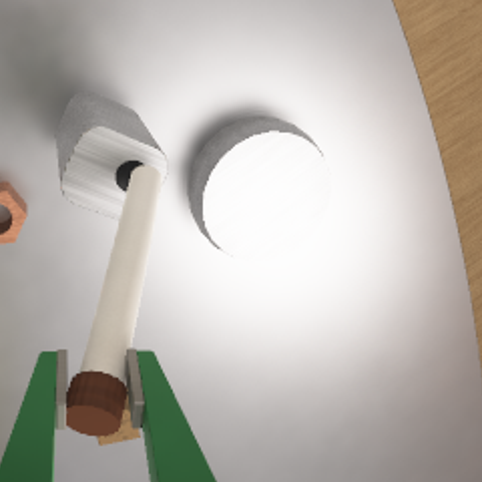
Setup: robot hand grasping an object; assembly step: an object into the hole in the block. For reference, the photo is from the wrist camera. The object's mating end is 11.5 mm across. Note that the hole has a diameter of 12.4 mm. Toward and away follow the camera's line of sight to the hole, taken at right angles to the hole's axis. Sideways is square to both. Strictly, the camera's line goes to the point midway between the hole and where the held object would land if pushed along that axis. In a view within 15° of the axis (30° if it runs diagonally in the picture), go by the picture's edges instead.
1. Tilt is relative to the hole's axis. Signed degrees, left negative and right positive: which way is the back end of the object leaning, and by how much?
-22°

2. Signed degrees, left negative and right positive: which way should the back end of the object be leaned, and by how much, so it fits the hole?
+22°

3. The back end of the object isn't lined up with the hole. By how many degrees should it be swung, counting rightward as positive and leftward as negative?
+22°

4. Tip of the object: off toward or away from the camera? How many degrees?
Toward, 8°

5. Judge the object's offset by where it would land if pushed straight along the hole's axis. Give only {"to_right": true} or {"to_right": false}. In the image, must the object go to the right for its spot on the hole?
{"to_right": false}

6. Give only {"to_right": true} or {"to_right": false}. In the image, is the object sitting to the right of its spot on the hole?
{"to_right": true}
